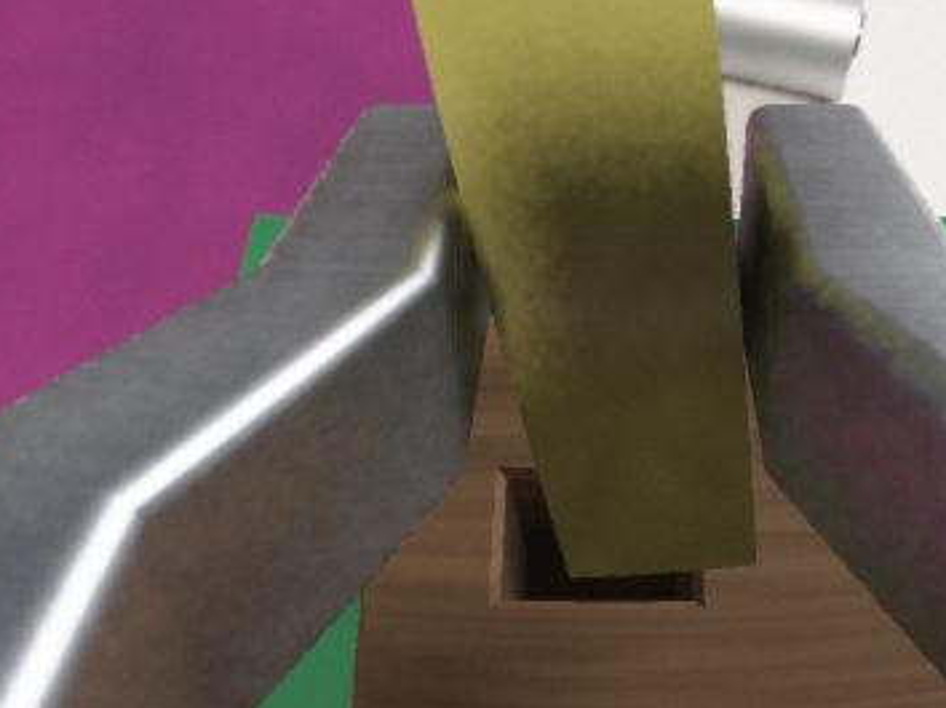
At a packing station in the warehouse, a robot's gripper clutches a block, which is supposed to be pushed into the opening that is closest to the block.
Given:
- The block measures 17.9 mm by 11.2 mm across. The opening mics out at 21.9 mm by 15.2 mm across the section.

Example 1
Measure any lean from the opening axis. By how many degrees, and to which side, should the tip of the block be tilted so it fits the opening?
9° to the left
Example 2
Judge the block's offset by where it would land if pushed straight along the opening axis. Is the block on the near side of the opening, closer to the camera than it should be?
Yes
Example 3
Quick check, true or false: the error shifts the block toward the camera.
True
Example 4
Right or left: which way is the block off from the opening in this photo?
It's off to the right.
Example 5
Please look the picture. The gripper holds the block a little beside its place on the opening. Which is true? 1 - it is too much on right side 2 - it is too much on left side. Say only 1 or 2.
1
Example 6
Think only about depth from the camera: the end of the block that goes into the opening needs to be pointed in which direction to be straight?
Away from the camera
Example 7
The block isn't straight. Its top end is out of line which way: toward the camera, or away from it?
away
